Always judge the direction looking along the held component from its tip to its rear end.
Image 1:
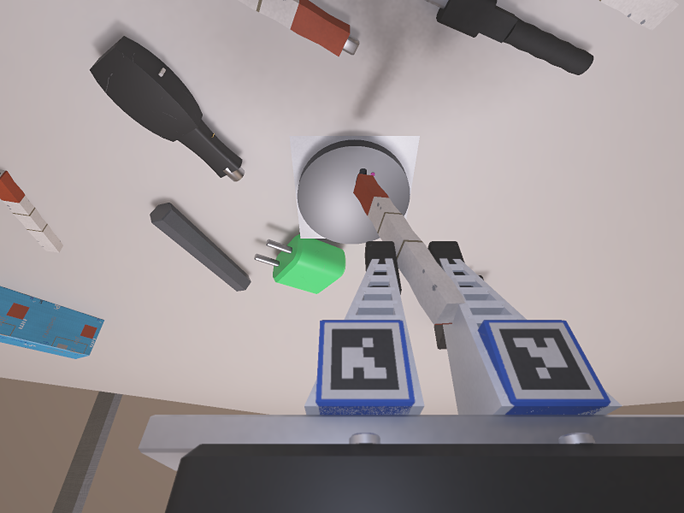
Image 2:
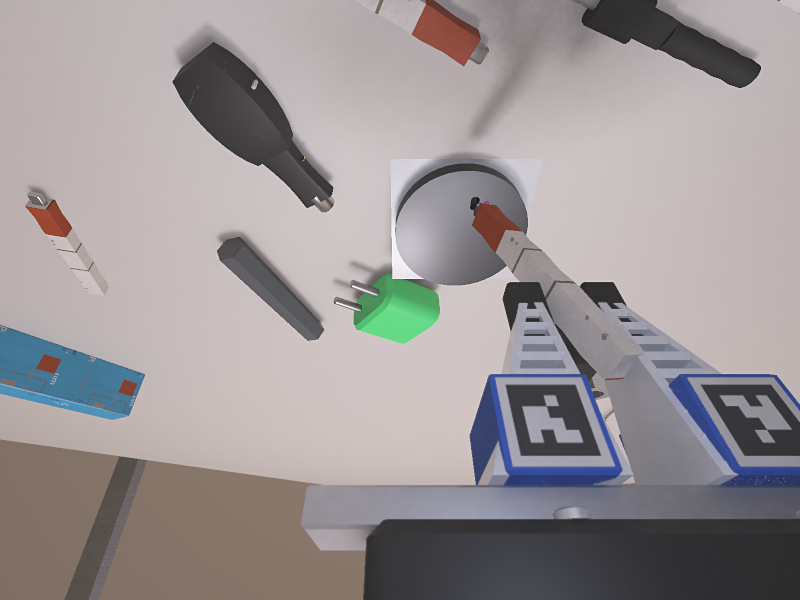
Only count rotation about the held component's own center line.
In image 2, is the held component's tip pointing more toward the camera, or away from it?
away
